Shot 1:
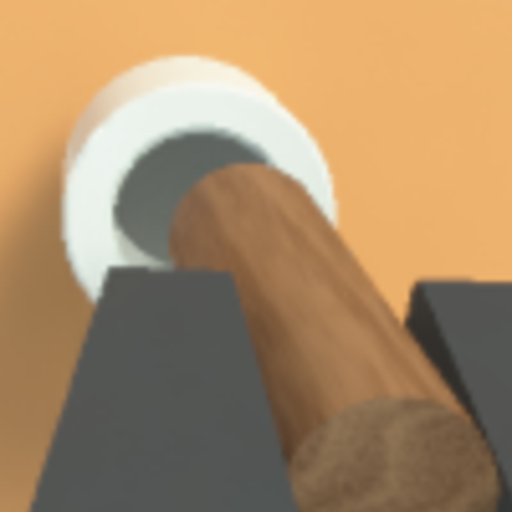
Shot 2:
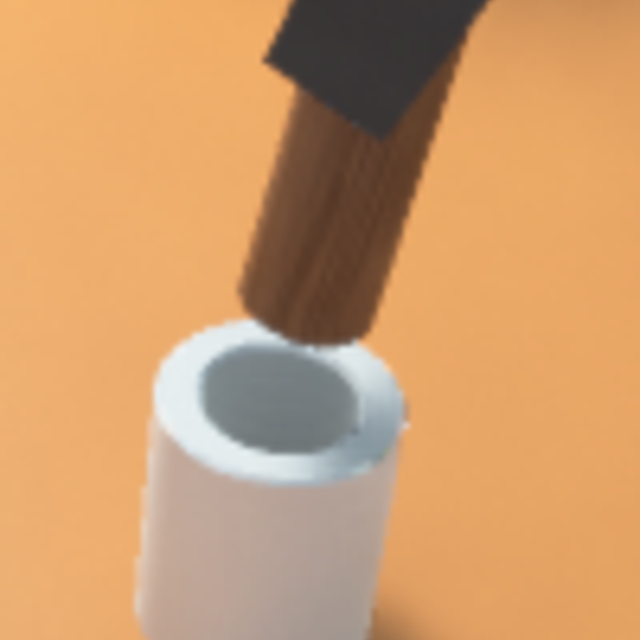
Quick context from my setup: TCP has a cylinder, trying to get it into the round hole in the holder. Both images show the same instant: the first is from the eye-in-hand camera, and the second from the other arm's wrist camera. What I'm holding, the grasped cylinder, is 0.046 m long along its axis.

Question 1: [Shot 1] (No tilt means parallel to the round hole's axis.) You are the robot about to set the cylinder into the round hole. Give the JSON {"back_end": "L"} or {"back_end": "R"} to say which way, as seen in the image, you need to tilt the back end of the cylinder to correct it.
{"back_end": "L"}
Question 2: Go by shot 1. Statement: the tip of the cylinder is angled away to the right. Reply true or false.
false
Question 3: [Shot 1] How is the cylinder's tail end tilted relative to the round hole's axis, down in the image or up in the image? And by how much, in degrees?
6.7° down
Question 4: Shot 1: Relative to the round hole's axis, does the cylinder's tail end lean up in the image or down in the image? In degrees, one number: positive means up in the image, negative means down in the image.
-6.7
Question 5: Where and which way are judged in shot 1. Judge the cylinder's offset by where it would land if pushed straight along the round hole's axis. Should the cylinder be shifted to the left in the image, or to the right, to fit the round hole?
It should be shifted to the left.
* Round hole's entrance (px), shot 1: (198, 218)
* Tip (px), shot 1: (246, 238)
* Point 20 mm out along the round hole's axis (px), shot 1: (217, 266)
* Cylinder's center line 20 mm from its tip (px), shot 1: (296, 329)
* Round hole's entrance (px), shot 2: (281, 396)
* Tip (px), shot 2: (306, 303)
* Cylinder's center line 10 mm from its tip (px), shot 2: (338, 199)
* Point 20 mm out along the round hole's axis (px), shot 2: (308, 191)
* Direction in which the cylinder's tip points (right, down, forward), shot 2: [-0.20, 0.65, 0.73]
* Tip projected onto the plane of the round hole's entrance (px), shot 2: (296, 376)
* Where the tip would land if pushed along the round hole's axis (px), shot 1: (237, 222)
